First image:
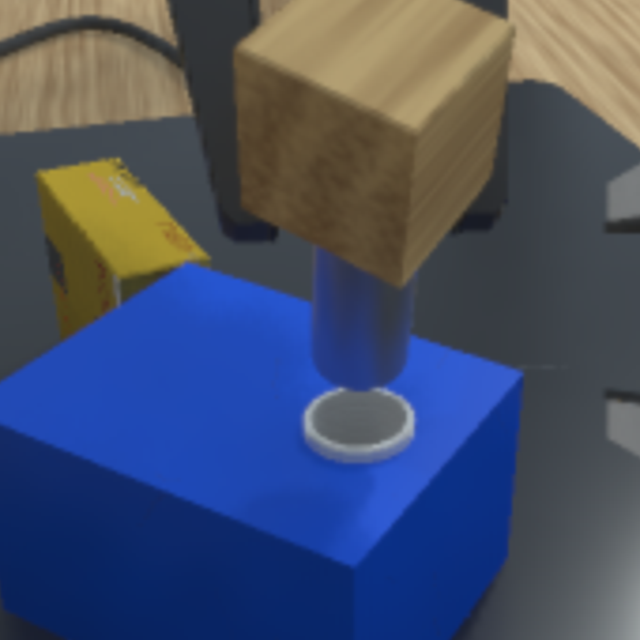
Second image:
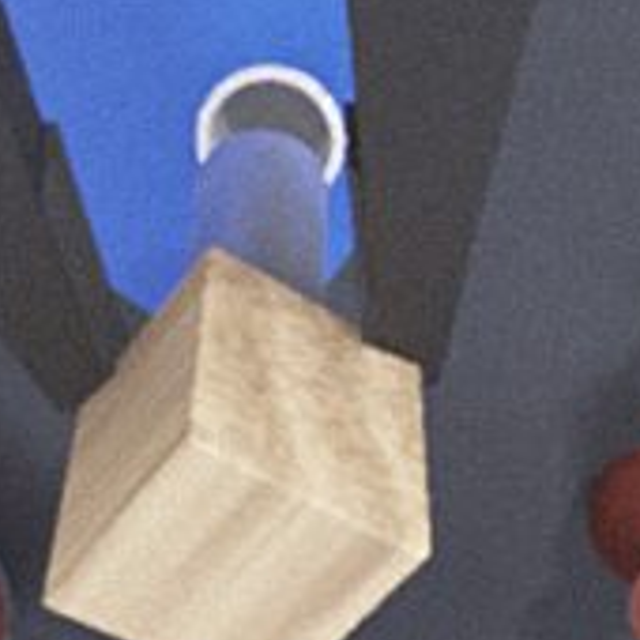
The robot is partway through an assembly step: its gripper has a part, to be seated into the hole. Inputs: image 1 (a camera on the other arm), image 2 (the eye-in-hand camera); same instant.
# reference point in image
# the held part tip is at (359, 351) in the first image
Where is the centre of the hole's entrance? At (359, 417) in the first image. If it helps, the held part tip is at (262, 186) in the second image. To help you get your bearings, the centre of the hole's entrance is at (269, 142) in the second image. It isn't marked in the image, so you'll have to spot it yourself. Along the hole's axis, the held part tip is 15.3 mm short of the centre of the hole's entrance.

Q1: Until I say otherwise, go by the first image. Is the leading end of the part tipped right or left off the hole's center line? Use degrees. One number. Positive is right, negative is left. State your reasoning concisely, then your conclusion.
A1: Leading end at (359, 351)
50 mm back along its center line: (374, 129)
If it were straight, that would be at (360, 65)
The difference has a component of 13.3 px right
At about 7.22 px/mm, that's 13.3 / 7.22 = 1.8 mm
Its rear end leans asin(1.8 / 50) = 2° that way, so its leading end points left
Answer: -2
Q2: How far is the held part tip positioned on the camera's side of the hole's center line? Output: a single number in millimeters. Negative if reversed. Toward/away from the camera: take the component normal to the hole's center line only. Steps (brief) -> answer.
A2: The first image: leading end at (359, 351), hole at (359, 417)
The second image: leading end at (262, 186), hole at (269, 142)
Let g be the gap along the axis, d the offset away from the first image's camera, and s the offset to the right in the first image
s ≈ 0.0 mm
In the first image it looks 10.8 mm out along the axis: 0.8 g + 0.6 d = 10.8
In the second image it looks 5.5 mm out along the axis: 0.21 g - 0.95 d - 0.21 s = 5.5
Solving: g = 15.3 mm, d = -2.4 mm
Answer: 2.4
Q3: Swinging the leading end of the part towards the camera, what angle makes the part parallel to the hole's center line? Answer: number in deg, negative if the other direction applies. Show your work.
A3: If it were straight, the part would be seen about 56° from end-on
It's seen about 37° from end-on
Its rear end leans 56 - 37 = 19° towards the camera, so its leading end points away from the camera
Answer: 19
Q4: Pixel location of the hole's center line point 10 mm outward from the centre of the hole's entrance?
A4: (359, 369)
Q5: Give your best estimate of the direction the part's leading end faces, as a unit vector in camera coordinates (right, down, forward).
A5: [-0.15, 0.62, 0.77]
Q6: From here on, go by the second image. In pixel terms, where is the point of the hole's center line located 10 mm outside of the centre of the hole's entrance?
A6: (265, 158)
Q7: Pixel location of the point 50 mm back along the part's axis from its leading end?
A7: (243, 462)
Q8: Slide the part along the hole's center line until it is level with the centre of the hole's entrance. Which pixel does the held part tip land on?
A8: (269, 159)
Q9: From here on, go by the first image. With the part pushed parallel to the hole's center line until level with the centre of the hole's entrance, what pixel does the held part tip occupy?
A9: (359, 425)
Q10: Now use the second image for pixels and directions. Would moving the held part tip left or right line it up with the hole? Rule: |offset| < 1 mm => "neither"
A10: neither
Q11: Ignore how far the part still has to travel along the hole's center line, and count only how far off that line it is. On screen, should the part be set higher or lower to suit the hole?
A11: higher
